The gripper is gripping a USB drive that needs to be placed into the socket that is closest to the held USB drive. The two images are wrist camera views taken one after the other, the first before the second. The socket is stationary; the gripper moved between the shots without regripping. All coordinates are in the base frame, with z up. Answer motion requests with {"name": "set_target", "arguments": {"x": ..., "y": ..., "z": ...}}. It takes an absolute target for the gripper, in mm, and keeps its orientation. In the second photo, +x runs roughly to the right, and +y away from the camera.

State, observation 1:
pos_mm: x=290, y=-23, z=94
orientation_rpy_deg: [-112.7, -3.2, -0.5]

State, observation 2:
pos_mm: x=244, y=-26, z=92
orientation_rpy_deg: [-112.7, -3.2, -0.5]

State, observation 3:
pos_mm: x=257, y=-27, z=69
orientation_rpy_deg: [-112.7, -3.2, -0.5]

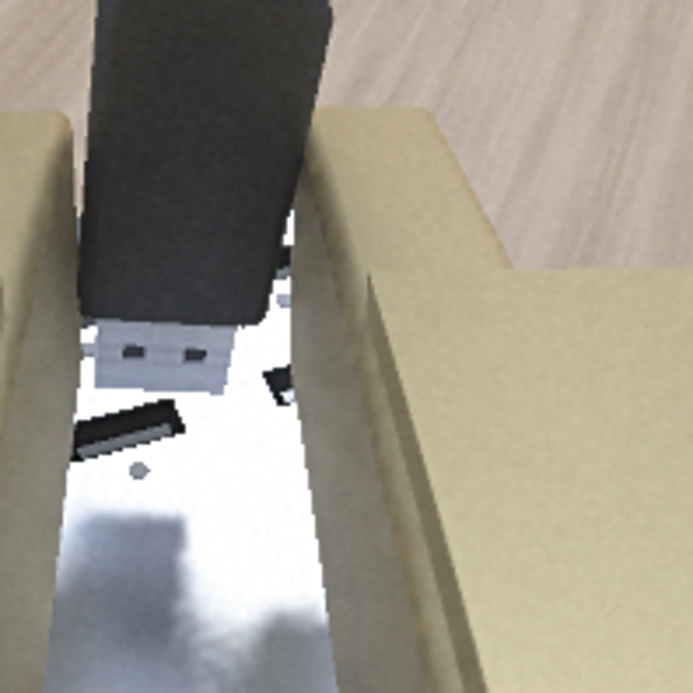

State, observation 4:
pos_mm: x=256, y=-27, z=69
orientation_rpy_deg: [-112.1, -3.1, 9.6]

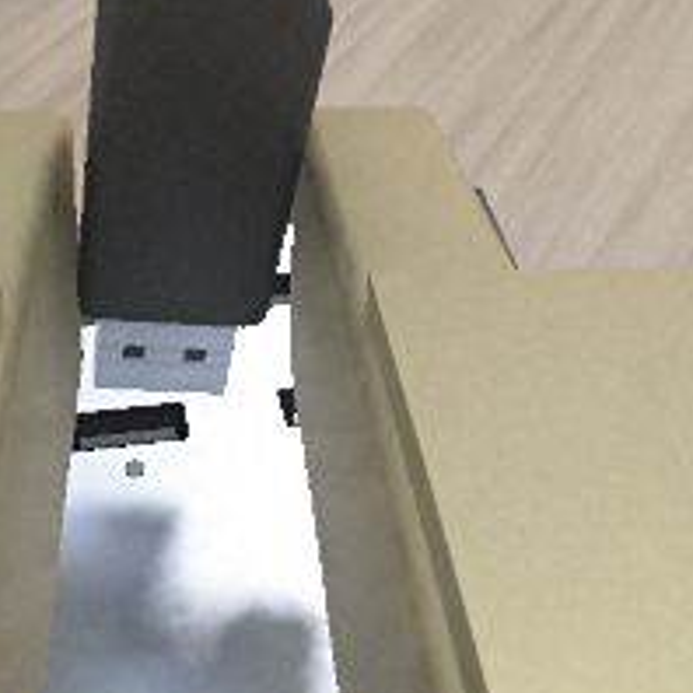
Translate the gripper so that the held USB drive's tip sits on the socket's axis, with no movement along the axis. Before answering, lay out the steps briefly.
Now at x=256, y=-27, z=69
Move by x=-3, y=2, z=0
x: 256 - 3 = 253
y: -27 + 2 = -25
z: 69 + 0 = 69
Answer: {"name": "set_target", "arguments": {"x": 253, "y": -25, "z": 69}}
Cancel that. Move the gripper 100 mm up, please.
{"name": "set_target", "arguments": {"x": 256, "y": -27, "z": 169}}
